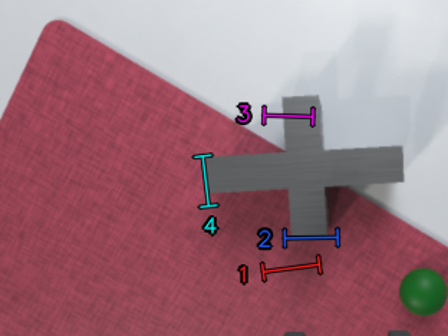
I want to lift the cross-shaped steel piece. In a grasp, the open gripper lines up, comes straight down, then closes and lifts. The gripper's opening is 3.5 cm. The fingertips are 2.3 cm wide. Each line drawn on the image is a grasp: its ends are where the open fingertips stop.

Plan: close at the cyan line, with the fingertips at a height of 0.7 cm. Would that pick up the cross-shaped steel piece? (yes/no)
no
